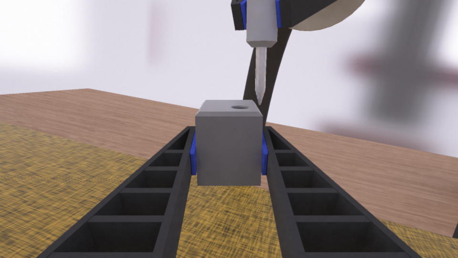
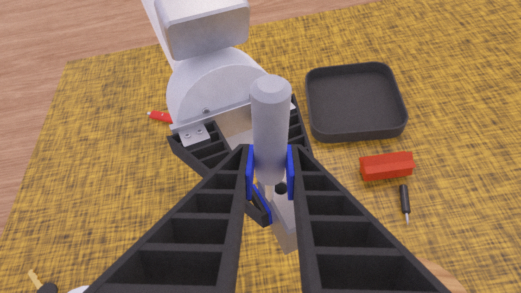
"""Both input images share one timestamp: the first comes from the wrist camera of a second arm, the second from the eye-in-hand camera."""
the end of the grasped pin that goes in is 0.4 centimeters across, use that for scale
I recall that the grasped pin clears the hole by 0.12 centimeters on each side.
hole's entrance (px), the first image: (240, 107)
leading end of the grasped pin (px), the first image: (259, 105)
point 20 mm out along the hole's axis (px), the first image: (241, 53)
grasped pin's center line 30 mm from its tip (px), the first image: (262, 25)
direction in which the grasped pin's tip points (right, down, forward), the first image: [0.00, 0.97, 0.25]
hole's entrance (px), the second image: (280, 187)
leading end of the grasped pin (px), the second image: (269, 201)
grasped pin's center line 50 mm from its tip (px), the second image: (270, 129)
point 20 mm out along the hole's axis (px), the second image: (282, 163)
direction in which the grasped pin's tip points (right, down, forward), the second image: [0.02, 0.61, 0.79]
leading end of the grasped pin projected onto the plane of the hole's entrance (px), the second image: (269, 201)
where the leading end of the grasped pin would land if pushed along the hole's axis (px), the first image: (259, 105)

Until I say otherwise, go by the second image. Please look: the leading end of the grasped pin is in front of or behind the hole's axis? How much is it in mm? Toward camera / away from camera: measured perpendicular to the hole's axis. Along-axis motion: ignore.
in front, 8 mm

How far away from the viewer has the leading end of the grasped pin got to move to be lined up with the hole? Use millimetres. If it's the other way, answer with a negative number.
8

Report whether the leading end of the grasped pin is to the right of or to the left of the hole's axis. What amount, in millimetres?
left, 5 mm

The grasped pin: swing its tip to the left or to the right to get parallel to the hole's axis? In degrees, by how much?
0°
